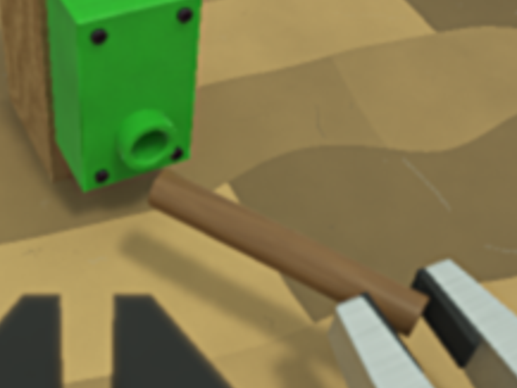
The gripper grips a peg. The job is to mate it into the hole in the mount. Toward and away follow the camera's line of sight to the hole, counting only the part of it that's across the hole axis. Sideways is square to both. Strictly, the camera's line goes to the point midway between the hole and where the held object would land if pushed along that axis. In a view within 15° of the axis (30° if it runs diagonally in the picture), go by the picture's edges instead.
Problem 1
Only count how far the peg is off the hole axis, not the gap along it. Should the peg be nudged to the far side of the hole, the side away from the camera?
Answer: Yes
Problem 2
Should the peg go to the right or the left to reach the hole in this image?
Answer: The right
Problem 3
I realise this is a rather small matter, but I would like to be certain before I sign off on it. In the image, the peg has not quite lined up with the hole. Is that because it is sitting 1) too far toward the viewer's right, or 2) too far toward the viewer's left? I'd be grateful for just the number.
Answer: 2
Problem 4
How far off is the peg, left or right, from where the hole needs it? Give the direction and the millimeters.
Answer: 3.9 mm left
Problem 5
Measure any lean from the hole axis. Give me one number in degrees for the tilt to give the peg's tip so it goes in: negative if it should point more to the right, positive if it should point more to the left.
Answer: -29°
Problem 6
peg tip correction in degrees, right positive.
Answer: 29
